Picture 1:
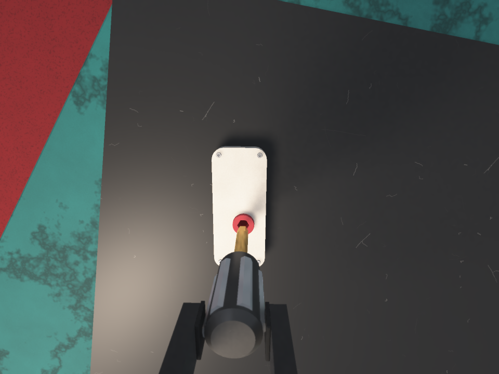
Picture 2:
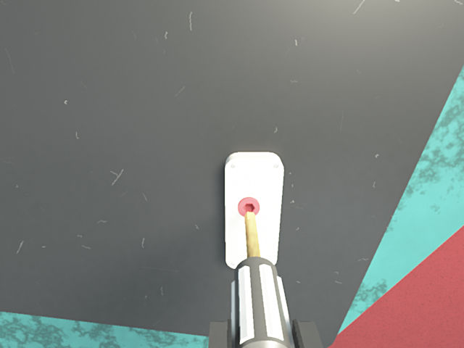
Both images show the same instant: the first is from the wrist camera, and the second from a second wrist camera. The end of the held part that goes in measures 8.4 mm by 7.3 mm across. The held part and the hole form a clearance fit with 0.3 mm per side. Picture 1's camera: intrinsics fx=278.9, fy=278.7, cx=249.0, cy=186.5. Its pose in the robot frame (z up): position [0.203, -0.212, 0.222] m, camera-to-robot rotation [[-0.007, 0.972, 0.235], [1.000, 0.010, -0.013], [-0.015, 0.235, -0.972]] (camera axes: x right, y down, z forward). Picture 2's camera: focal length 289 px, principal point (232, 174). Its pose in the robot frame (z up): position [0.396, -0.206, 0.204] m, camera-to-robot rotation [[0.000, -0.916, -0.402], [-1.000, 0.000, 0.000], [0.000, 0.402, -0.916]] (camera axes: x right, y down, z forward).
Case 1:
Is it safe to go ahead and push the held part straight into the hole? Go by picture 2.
Yes. It's lined up and straight, so slide it straight in.
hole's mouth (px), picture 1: (243, 225)
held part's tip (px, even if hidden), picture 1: (242, 230)
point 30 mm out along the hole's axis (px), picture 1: (241, 241)
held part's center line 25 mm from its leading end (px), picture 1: (241, 245)
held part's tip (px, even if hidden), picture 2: (249, 216)
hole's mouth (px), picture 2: (248, 208)
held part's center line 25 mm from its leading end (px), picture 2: (251, 237)
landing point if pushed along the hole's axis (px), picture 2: (249, 208)
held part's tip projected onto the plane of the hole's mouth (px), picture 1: (243, 225)
